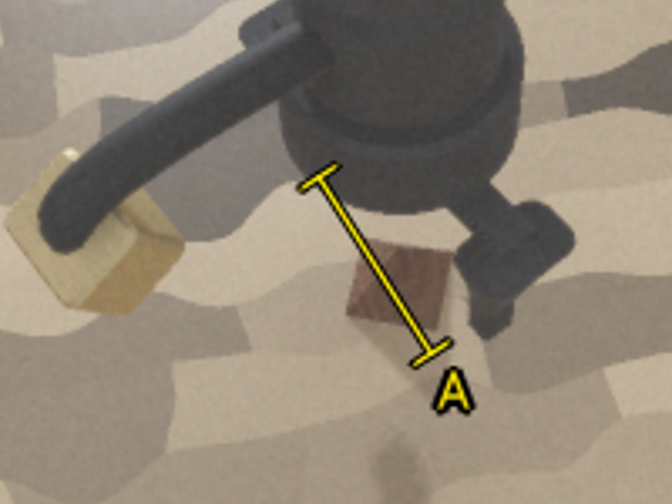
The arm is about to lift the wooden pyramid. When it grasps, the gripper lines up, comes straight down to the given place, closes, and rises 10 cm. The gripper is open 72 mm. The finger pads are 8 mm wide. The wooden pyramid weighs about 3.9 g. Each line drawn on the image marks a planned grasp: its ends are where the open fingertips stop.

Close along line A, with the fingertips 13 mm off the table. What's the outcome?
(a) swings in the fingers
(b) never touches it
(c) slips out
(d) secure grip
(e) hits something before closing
c
